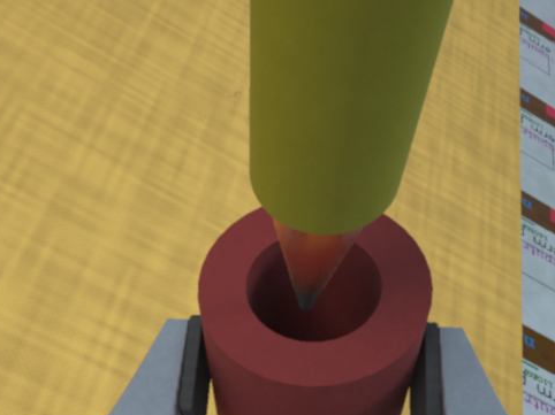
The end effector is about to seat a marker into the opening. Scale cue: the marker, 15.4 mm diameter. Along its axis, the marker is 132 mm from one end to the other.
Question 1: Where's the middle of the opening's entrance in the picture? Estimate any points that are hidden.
(313, 285)

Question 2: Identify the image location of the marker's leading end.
(305, 305)

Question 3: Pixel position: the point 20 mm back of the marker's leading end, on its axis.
(317, 223)

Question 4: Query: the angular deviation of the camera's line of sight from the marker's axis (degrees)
28

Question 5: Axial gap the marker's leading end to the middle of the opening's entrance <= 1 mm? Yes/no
yes

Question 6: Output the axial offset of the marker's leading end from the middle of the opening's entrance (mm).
0.3

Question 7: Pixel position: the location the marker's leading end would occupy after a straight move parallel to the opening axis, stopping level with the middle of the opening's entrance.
(305, 306)

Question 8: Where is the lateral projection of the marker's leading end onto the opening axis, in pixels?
(313, 283)

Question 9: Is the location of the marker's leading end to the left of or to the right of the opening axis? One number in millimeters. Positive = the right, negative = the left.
-0.9

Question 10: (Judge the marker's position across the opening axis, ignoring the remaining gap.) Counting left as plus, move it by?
-0.9 mm

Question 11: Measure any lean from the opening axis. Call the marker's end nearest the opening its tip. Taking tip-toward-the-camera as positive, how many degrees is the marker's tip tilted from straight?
-7 degrees

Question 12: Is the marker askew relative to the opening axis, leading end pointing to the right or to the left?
left

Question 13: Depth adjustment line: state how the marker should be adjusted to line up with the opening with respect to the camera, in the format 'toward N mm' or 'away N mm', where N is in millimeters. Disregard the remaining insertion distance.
away 3.6 mm

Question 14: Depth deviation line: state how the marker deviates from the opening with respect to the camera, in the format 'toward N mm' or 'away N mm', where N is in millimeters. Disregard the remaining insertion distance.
toward 3.6 mm
